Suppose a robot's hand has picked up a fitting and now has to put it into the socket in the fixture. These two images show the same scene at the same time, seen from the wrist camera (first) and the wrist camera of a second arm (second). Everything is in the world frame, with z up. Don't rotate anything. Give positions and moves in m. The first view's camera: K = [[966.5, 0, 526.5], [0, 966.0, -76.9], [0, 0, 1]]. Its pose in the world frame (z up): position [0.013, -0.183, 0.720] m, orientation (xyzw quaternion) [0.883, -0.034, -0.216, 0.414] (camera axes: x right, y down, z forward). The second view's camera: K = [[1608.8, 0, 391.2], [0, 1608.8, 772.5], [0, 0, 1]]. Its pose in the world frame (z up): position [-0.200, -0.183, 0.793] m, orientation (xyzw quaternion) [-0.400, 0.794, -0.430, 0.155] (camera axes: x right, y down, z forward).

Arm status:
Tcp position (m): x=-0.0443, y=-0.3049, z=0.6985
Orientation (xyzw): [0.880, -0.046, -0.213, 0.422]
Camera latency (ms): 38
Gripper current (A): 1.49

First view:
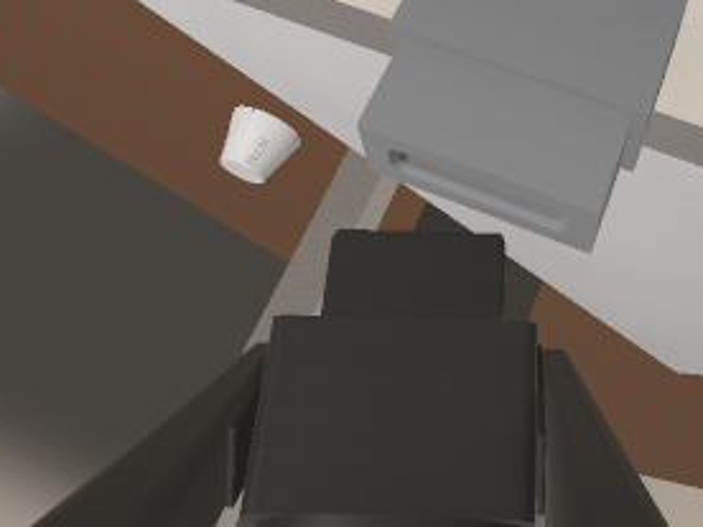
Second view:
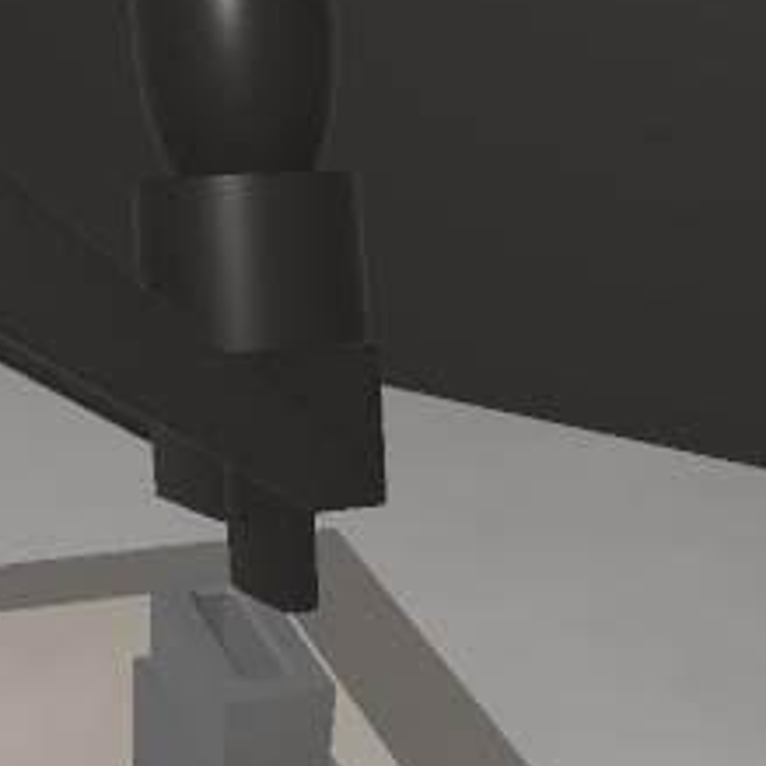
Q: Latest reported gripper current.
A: 1.49 A
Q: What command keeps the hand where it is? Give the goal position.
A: x=-0.0443, y=-0.3049, z=0.6985
